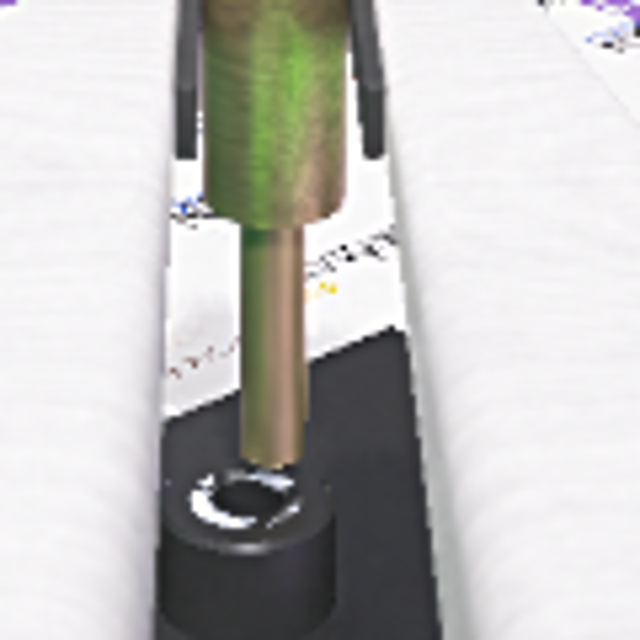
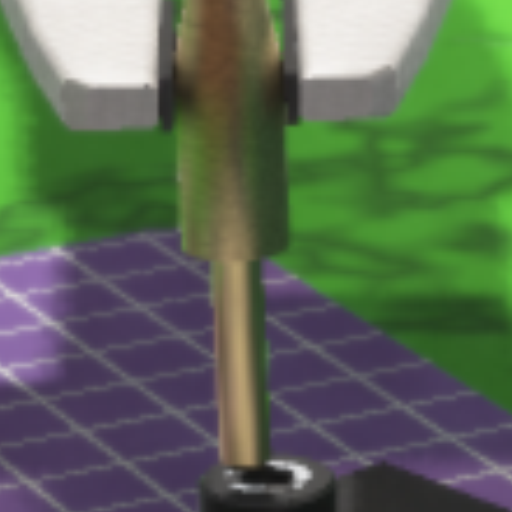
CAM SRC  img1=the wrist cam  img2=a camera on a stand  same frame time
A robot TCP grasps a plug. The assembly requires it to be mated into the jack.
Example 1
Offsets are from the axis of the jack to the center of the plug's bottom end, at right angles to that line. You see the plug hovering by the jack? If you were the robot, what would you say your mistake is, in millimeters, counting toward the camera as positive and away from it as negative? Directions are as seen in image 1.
-1.9 mm

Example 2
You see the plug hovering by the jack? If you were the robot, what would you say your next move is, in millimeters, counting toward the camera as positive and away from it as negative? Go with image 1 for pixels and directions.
+1.9 mm
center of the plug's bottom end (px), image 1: (272, 457)
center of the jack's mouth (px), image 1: (245, 499)
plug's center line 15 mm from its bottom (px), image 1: (273, 242)
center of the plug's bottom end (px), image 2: (246, 464)
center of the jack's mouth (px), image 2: (267, 477)
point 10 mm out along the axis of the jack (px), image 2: (263, 356)
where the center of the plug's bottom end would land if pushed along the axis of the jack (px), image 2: (246, 486)
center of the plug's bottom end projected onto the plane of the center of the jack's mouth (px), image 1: (272, 482)

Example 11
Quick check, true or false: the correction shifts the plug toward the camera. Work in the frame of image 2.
False

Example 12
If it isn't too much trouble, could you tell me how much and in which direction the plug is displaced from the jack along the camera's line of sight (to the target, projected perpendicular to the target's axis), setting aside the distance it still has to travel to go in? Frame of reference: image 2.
1.9 mm toward the camera
